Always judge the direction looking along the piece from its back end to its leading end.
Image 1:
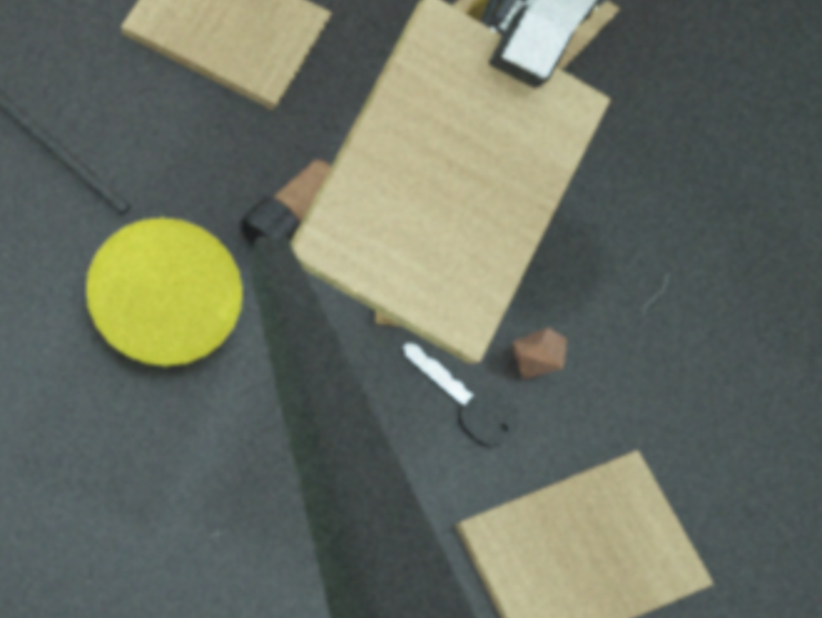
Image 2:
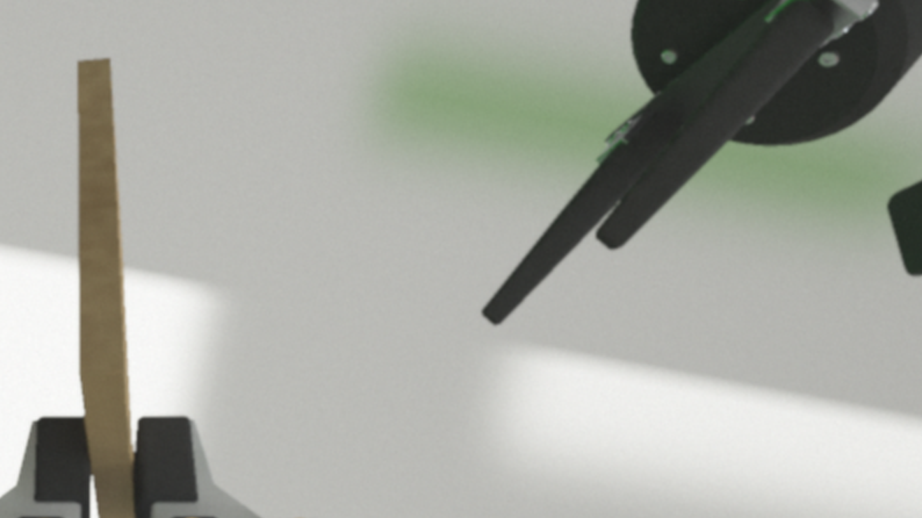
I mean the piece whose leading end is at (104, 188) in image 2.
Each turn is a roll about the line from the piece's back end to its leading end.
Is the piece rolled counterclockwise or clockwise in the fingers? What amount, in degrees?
counterclockwise, 5 deg
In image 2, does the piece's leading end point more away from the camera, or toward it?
away
